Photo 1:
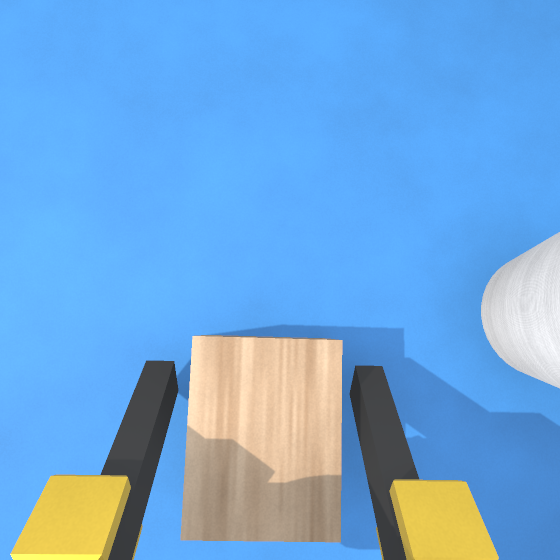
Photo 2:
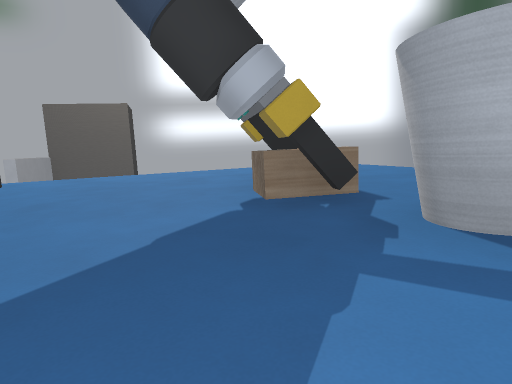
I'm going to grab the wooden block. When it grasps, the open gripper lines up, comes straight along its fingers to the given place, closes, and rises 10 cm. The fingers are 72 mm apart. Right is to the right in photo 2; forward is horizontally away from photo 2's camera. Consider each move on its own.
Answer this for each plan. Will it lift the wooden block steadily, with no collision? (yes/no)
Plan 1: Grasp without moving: yes
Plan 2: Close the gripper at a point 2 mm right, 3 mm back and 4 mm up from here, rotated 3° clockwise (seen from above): yes
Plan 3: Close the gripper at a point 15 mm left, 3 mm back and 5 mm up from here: yes
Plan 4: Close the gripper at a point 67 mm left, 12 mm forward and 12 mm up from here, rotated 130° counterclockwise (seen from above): no
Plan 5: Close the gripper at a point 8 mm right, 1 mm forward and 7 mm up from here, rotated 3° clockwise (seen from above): yes
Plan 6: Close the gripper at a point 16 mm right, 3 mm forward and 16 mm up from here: yes
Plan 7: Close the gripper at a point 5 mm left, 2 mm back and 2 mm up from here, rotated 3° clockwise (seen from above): yes
